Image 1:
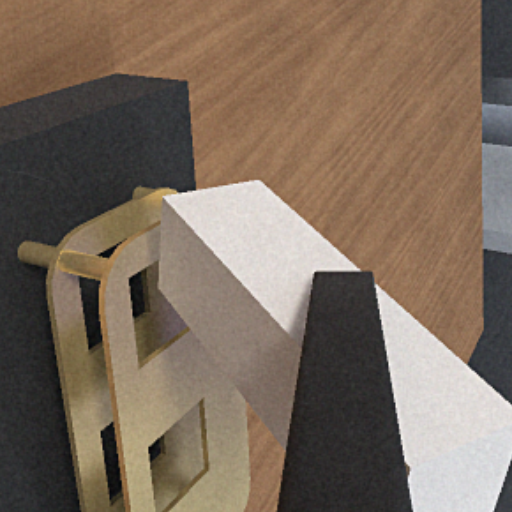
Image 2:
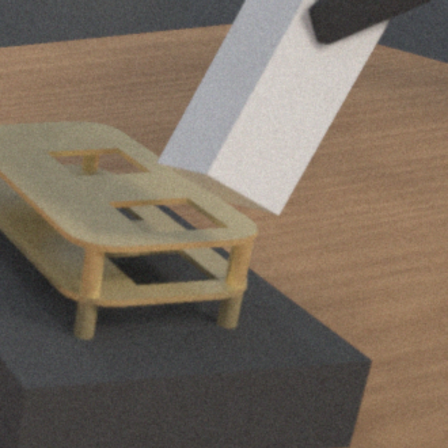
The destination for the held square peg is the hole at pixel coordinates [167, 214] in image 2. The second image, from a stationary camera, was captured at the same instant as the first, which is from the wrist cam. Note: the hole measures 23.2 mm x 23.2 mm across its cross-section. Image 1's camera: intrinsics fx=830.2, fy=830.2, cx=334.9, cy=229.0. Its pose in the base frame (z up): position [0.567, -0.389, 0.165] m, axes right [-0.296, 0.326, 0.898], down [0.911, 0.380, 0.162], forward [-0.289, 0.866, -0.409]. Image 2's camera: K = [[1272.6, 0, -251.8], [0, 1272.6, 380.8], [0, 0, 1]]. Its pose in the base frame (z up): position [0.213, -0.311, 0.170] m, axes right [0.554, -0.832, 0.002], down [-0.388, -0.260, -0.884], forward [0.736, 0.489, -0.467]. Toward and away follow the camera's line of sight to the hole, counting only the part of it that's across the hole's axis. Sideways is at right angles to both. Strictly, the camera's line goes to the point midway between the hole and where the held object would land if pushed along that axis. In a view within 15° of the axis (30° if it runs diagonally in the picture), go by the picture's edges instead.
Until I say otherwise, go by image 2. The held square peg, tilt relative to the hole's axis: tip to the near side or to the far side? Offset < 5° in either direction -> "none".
Near side
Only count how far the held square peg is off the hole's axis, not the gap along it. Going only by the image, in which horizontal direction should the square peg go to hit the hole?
Leftward
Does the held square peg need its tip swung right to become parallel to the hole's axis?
Yes
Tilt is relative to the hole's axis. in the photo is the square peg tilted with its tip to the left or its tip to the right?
left
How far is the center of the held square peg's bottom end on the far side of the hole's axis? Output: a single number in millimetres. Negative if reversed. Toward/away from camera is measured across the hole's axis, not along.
-17.5
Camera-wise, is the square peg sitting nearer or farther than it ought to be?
nearer
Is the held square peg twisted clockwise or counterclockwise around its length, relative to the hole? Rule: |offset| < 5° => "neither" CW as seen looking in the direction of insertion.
neither
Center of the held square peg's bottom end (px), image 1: [208, 233]
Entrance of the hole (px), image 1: [165, 303]
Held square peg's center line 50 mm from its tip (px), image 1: [337, 370]
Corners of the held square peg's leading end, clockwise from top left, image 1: [162, 196], [258, 179], [249, 266], [158, 287]
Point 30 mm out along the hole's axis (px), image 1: [276, 330]
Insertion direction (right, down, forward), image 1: [-0.90, -0.16, 0.41]
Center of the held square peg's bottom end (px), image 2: [216, 188]
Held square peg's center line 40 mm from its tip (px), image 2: [300, 37]
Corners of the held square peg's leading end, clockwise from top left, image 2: [157, 162], [207, 174], [278, 215], [225, 201]
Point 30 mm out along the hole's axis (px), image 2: [185, 102]
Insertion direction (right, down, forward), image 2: [0.00, 0.88, 0.47]
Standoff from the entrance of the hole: 14.2 mm
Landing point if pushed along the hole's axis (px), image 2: [206, 242]
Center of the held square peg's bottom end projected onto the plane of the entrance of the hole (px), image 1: [155, 223]
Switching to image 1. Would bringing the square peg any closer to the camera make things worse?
Yes
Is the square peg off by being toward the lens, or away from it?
Toward the lens, 10.9 mm.
